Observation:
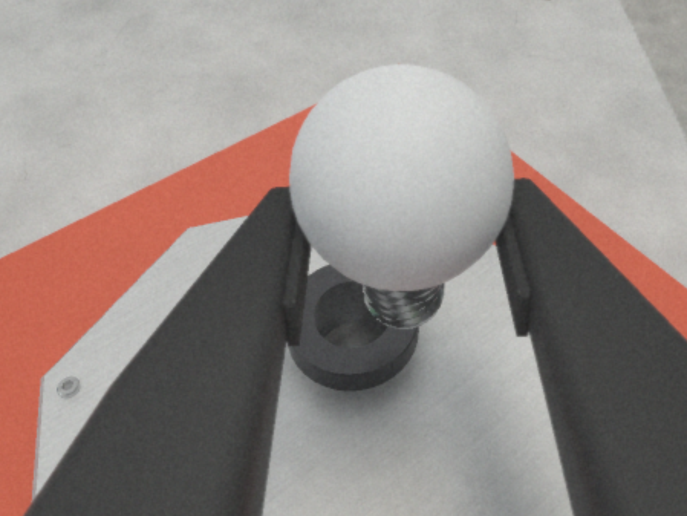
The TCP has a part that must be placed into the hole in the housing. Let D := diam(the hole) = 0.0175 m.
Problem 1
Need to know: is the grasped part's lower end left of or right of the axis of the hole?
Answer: right
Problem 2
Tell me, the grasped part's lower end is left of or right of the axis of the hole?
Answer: right
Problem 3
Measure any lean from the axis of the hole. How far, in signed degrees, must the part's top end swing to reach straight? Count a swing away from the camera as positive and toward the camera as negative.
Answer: +6°
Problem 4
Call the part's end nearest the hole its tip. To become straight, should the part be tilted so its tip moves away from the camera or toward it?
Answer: It should be tilted so its tip moves toward the camera.
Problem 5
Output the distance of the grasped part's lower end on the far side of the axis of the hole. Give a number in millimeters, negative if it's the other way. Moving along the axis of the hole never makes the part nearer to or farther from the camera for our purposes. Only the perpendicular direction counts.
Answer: -7.8
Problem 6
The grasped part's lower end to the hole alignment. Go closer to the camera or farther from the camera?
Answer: farther
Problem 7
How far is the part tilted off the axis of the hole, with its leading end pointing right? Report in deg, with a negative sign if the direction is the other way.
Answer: +1
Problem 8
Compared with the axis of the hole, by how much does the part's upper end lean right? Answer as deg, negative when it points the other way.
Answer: -1
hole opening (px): [352, 313]
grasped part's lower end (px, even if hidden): [403, 293]
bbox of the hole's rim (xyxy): [313, 281, 390, 348]
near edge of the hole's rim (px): [352, 347]
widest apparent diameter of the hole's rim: 77 px
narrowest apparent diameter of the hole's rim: 66 px
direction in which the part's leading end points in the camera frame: [0.01, 0.71, 0.70]
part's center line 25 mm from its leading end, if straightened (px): [405, 212]
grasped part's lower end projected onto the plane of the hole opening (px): [403, 342]
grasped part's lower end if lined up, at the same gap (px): [349, 263]
